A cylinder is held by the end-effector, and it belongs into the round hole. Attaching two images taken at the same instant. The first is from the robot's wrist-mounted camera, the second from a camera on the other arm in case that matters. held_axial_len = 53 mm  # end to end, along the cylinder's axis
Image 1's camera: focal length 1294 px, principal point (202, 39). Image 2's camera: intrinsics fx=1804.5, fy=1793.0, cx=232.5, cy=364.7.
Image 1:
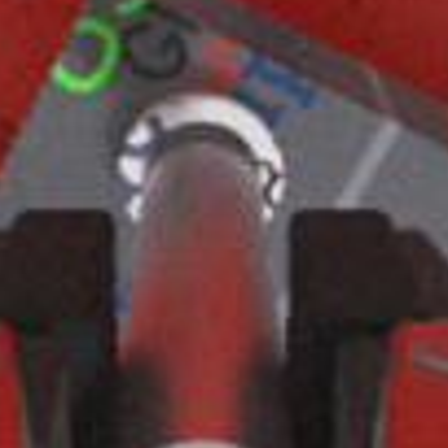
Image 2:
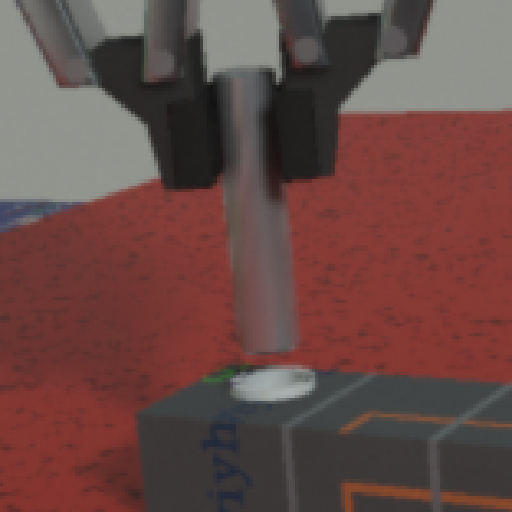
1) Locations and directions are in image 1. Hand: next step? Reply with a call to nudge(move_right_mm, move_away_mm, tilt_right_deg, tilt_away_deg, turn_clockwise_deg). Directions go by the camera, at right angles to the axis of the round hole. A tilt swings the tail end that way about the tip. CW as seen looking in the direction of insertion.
nudge(-0.1, 0.0, 0, 0, 0)
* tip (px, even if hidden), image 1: (202, 198)
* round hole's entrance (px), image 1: (201, 176)
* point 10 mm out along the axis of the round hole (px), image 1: (201, 214)
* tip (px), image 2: (269, 348)
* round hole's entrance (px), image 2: (272, 378)
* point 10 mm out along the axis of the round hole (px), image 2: (267, 328)
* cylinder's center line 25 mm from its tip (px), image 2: (257, 219)
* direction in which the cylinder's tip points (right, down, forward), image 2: [0.10, 0.96, 0.27]
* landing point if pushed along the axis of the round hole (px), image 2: (272, 378)
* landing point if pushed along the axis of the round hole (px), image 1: (202, 176)
